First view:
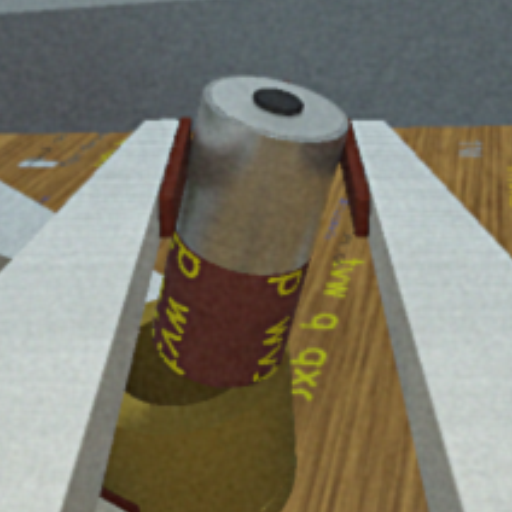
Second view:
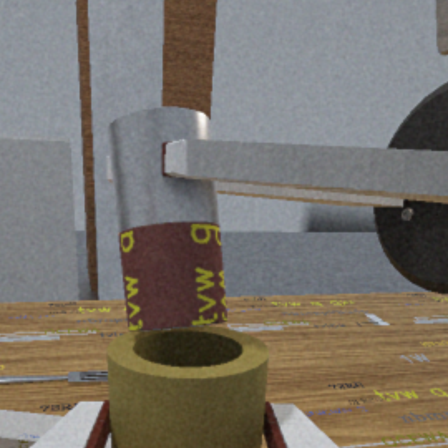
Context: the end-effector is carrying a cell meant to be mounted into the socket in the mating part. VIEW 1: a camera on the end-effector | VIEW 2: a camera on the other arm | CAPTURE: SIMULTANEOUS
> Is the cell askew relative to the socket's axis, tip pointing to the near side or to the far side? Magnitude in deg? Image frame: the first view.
5° to the far side
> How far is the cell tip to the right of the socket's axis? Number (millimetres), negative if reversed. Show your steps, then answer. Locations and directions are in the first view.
Tip at (218, 338), socket at (186, 353)
Gap along the axis ≈ 3.5 mm
Pushed straight in, it lands at (219, 353)
Its miss has a component of 33.1 px right
Scale that way ≈ 5.2 px/mm
Offset = 33.1 / 5.2 = 6.4 mm
Answer: 6.4
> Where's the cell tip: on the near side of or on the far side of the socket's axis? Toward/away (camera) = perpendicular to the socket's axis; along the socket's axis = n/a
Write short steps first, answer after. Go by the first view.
The first view: tip at (218, 338), socket at (186, 353)
The second view: tip at (178, 326), socket at (188, 347)
Let g be the gap along the axis, d the offset away from the first view's camera, and s the offset to the right in the first view
s ≈ 6.4 mm
In the first view it looks 1.6 mm out along the axis: 0.79 g + 0.62 d - 0.02 s = 1.6
In the second view it looks 5.3 mm out along the axis: 0.94 g - 0.21 d + 0.26 s = 5.3
Solving: g = 3.5 mm, d = -1.7 mm
Answer: Near side
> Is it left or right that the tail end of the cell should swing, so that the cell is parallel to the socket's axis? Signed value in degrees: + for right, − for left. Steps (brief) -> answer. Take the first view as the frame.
Tip at (218, 338)
50 mm back along its center line: (277, 104)
If it were straight, that would be at (196, 94)
The difference has a component of 78.2 px right
At about 5.76 px/mm, that's 78.2 / 5.76 = 13.6 mm
Its tail end leans asin(13.6 / 50) = 16° that way, so its tip points left
Answer: -16
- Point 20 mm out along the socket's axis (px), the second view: (189, 267)
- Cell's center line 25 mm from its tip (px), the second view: (169, 229)
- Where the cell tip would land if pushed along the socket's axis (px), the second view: (178, 339)
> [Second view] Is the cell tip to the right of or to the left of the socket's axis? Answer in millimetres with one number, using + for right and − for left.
-2.6
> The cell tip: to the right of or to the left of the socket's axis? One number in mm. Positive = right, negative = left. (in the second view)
-2.6
